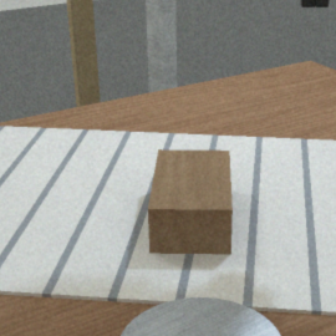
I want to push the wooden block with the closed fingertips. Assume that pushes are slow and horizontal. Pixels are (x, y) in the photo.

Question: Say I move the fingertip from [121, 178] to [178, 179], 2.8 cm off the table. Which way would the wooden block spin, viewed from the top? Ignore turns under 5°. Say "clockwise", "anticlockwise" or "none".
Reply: clockwise
